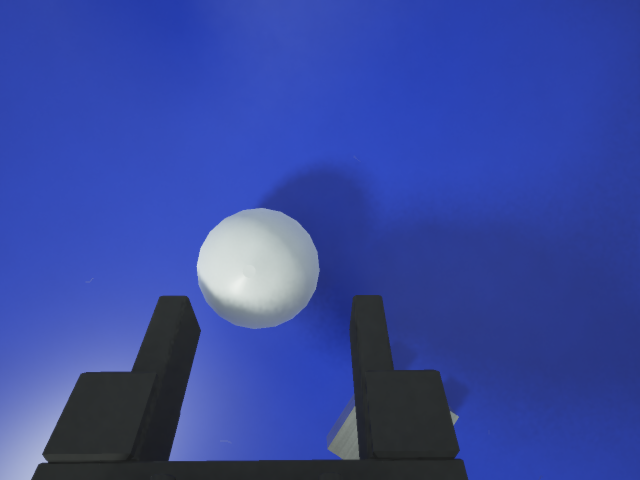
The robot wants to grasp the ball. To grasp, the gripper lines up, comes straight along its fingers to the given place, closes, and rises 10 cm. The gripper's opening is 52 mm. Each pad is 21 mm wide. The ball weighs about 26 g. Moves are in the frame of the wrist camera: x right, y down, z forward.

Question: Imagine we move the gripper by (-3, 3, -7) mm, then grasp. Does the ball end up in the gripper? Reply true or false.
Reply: false

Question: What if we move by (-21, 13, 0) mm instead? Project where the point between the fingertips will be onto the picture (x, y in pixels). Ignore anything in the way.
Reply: (211, 350)

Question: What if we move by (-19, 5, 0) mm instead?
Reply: (217, 327)
